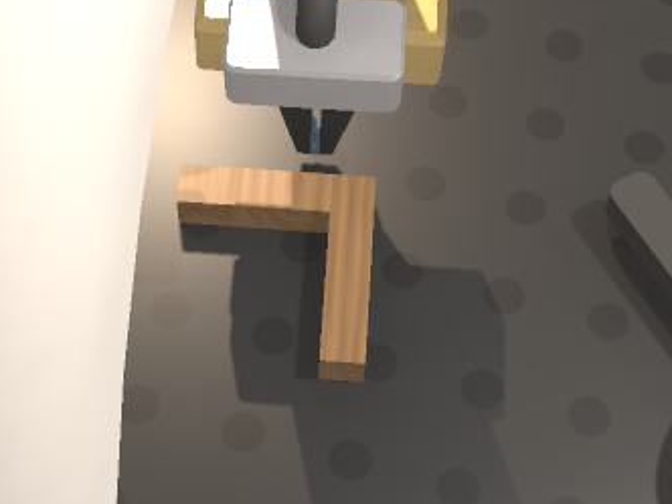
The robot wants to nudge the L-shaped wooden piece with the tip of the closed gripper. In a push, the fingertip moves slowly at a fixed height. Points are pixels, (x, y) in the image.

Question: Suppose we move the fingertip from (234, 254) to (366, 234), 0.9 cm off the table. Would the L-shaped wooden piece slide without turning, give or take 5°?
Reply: Yes.
